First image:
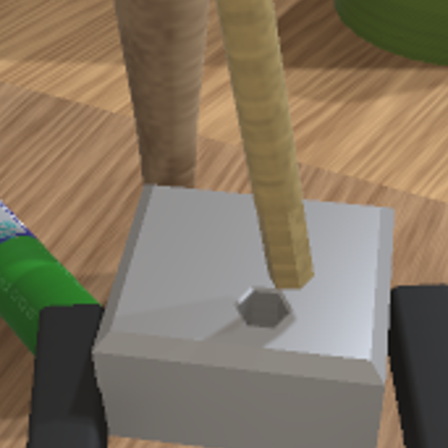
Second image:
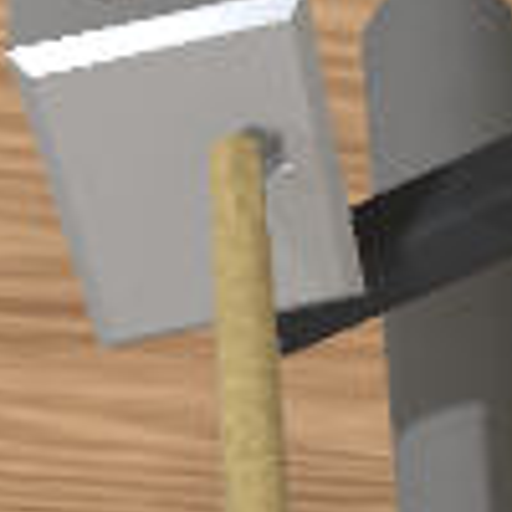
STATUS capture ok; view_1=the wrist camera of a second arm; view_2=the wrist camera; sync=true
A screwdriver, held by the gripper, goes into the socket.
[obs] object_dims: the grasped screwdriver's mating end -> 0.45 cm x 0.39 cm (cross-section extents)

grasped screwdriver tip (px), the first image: (291, 277)
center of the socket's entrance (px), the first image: (263, 307)
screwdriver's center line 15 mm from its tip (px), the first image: (270, 156)
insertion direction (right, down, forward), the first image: [0.01, 0.74, 0.67]
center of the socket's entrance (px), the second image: (256, 157)
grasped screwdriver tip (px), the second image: (236, 153)
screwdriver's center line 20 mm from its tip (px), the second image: (246, 332)
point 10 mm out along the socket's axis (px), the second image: (265, 223)
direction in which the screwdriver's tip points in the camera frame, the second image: [-0.06, -0.82, 0.57]
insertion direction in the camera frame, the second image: [-0.09, -0.72, 0.69]
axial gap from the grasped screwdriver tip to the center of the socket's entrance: 3 mm
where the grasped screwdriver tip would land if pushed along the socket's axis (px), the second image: (233, 131)
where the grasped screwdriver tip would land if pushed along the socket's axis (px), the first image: (290, 299)

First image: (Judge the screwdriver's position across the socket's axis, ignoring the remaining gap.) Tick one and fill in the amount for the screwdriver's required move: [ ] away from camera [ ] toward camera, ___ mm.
Toward camera, 1 mm

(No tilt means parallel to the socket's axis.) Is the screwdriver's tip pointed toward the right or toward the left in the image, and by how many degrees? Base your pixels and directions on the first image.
Toward the right, 8°

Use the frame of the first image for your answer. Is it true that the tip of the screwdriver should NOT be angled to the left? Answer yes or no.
no

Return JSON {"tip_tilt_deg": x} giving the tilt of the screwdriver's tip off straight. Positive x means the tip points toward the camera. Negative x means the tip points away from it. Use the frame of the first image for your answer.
{"tip_tilt_deg": 4}

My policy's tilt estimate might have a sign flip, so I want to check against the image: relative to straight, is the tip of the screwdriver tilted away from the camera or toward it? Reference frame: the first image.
The tip is tilted toward the camera.

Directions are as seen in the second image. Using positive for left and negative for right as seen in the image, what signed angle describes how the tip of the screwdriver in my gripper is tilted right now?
-2°
